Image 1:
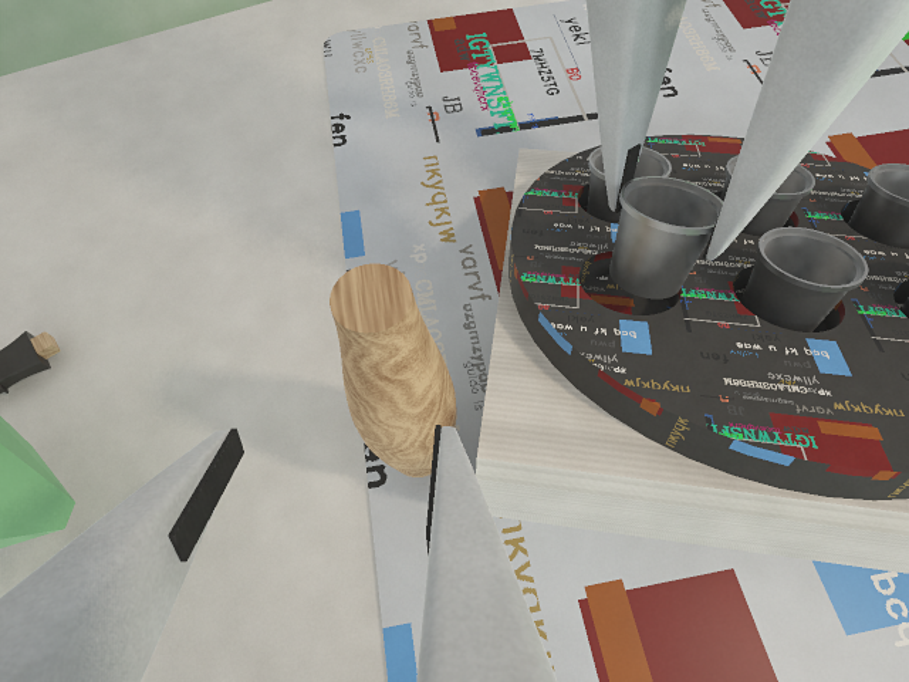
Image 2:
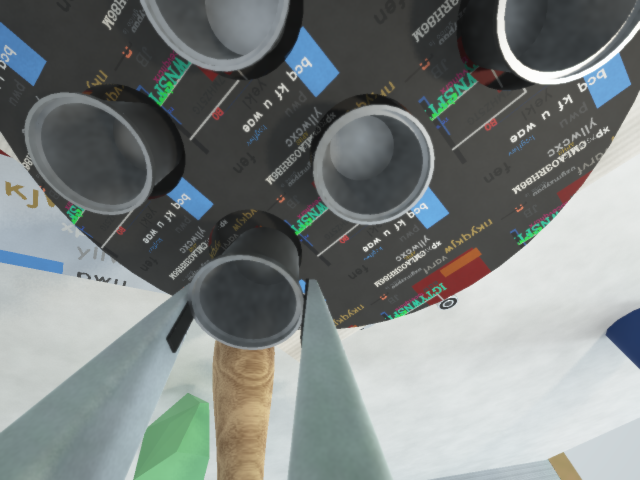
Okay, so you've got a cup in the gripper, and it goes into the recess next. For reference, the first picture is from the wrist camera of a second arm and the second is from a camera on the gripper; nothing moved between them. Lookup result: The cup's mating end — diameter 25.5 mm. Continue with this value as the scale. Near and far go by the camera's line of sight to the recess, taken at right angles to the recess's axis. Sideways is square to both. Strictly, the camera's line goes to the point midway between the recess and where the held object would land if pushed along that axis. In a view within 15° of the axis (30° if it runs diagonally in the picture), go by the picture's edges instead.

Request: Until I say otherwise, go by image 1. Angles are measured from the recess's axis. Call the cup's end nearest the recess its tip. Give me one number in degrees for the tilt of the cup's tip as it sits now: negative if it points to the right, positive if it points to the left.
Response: +2.2°
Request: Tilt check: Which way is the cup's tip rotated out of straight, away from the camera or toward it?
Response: The tip is rotated 3.4° toward the camera.
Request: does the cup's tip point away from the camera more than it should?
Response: no
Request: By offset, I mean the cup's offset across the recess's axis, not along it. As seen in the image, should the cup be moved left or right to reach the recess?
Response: Left
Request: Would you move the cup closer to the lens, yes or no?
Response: No
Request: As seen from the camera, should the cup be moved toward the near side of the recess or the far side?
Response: far
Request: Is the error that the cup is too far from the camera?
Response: No
